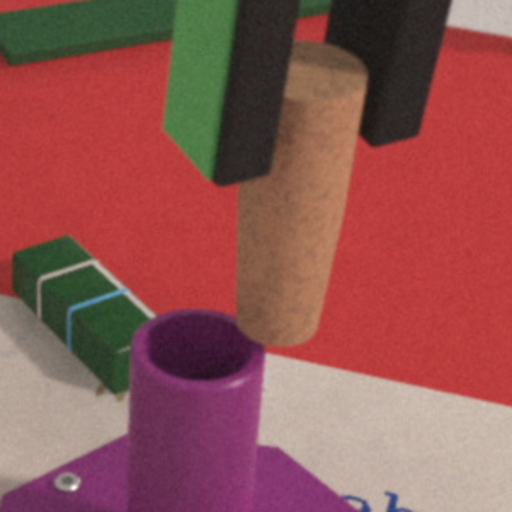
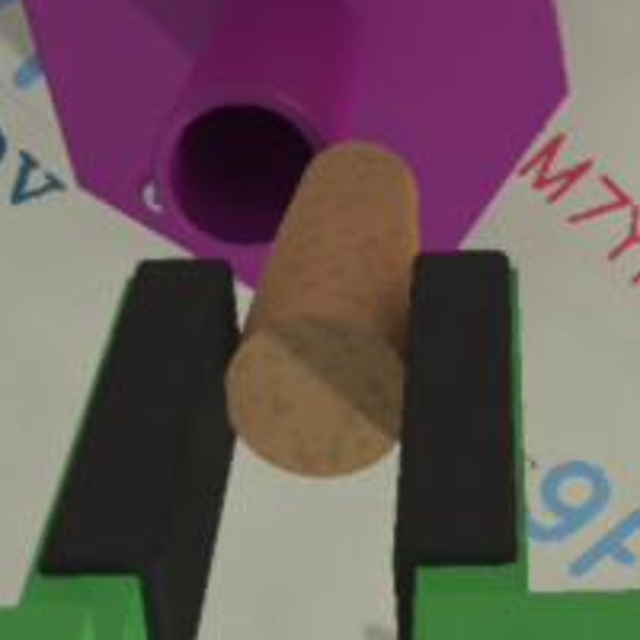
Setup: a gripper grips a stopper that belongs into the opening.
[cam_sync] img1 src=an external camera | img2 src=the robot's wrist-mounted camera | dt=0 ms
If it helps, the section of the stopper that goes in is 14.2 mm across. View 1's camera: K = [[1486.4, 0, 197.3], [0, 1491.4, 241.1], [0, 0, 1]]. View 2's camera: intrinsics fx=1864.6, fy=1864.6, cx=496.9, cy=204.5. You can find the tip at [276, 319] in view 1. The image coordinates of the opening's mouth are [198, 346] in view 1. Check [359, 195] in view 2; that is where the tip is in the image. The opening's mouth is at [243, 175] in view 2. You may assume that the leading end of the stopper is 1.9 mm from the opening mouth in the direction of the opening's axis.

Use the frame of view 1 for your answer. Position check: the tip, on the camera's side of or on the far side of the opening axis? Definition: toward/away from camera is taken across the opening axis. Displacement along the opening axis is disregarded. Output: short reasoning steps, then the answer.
View 1: tip at [276, 319], opening at [198, 346]
View 2: tip at [359, 195], opening at [243, 175]
Let g be the gap along the axis, d the offset away from view 1's camera, and s the offset to the right in view 1
s ≈ 10.6 mm
In view 1 it looks 4.4 mm out along the axis: 0.8 g + 0.6 d - 0.02 s = 4.4
In view 2 it looks -2.0 mm out along the axis: 0.36 g - 0.91 d + 0.18 s = -2.0
Solving: g = 2.0 mm, d = 5.1 mm
Answer: Far side
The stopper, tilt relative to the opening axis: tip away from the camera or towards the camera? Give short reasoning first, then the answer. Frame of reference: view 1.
If it were straight, the stopper would be seen about 54° from end-on
It's seen about 51° from end-on
Its rear end leans 54 - 51 = 3° towards the camera, so its tip points away from the camera
Answer: Away
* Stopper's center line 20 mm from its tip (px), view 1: [290, 202]
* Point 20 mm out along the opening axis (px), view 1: [205, 223]
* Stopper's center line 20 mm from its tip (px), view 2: [340, 285]
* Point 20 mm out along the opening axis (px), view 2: [216, 251]
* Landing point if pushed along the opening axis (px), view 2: [360, 188]
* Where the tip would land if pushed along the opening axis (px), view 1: [275, 330]
